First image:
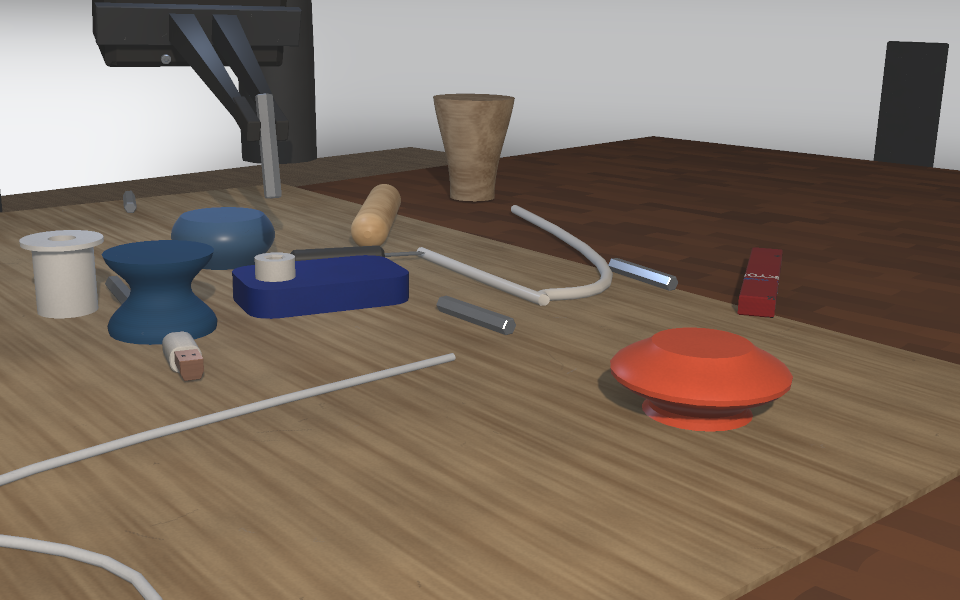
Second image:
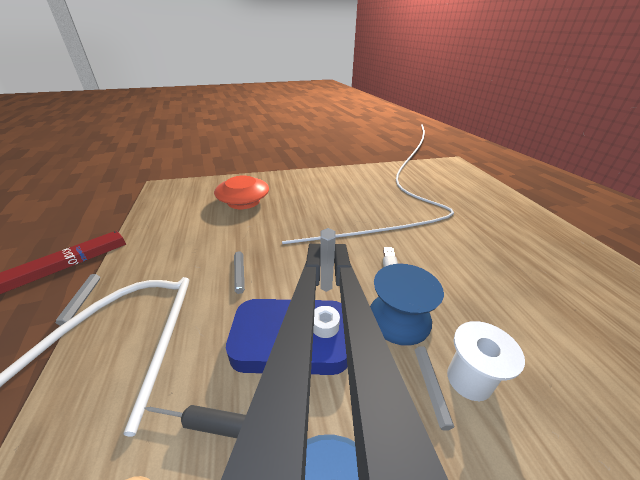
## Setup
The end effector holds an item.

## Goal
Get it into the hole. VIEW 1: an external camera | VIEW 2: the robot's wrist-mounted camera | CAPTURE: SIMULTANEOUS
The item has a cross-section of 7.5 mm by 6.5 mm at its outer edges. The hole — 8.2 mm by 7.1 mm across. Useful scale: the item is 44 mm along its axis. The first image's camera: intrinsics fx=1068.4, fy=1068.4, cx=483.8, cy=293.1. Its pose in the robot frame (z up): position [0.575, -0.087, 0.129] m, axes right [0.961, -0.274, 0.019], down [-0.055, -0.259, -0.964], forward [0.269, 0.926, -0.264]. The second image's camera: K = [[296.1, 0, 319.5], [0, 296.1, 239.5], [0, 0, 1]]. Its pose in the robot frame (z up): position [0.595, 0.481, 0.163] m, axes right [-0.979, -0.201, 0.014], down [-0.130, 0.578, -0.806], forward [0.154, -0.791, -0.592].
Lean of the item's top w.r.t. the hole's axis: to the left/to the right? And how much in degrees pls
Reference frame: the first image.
Left, 3.2°
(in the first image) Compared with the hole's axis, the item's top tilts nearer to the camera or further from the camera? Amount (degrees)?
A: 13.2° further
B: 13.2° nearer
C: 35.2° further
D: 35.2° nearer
A
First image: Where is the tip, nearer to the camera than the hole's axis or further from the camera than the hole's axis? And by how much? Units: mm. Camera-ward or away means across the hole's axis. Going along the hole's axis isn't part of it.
Further, 0.3 mm
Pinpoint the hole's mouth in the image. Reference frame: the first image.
(274, 257)
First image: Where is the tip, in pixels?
(273, 197)
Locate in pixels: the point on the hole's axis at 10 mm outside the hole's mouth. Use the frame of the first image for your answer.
(274, 234)
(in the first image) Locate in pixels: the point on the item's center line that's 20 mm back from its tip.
(268, 150)
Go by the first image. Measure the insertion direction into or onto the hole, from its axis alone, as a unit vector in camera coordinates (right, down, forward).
[-0.02, 0.96, 0.26]
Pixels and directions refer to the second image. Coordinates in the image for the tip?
(326, 286)
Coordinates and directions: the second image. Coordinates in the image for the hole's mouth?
(325, 316)
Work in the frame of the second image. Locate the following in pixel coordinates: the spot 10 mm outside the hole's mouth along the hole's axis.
(325, 305)
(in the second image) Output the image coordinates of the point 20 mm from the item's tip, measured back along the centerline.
(327, 265)
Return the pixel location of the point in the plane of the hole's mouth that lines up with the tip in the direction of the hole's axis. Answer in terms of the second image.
(325, 317)
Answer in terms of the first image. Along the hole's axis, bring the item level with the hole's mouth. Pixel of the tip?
(275, 256)
